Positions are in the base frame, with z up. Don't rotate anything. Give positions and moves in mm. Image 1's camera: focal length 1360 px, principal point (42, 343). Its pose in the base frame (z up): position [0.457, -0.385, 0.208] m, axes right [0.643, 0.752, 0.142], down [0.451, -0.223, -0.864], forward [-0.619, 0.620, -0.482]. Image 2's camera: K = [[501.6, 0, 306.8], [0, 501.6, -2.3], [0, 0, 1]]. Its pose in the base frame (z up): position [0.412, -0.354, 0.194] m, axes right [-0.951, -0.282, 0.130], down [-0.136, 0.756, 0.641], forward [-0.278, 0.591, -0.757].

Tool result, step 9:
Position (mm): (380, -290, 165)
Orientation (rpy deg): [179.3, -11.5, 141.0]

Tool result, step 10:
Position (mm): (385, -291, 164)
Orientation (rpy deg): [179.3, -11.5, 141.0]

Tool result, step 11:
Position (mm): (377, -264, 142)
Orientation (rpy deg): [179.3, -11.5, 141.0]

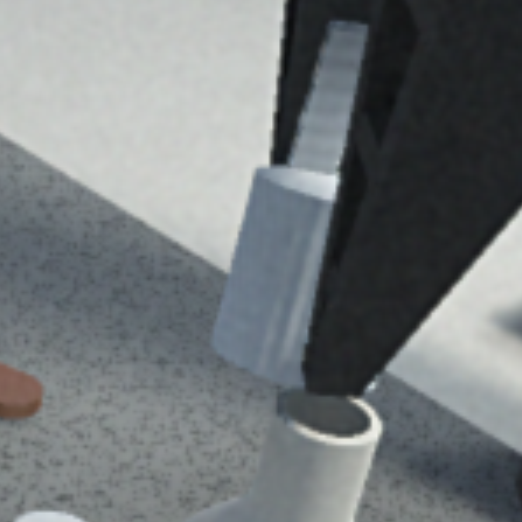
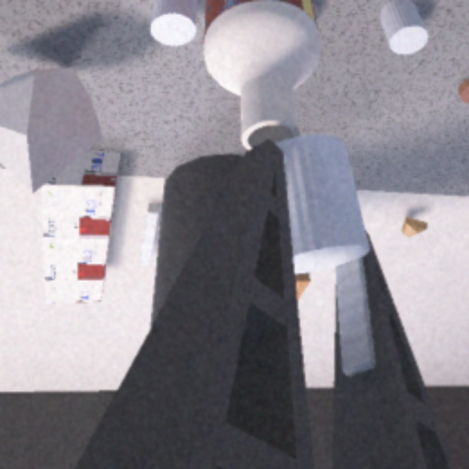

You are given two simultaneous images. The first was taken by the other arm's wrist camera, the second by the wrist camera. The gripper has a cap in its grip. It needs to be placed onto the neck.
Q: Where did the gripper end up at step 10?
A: (385, -291, 164)
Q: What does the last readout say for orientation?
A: [179.3, -11.5, 141.0]
